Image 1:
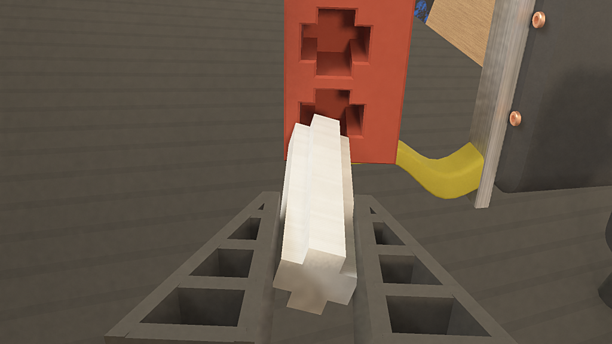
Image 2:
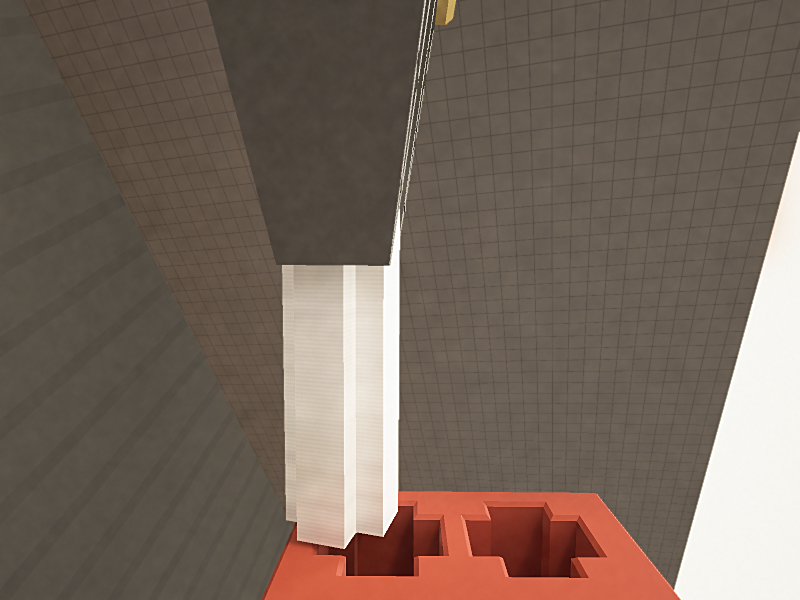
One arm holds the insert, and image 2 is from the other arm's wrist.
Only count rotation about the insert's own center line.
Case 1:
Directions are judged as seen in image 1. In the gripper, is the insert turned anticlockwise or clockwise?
clockwise
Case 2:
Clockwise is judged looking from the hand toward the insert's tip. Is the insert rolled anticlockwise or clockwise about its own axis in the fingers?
clockwise
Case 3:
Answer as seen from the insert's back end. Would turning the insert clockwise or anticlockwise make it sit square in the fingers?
anticlockwise
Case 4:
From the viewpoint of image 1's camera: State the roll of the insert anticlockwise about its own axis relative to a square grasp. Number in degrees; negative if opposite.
-15
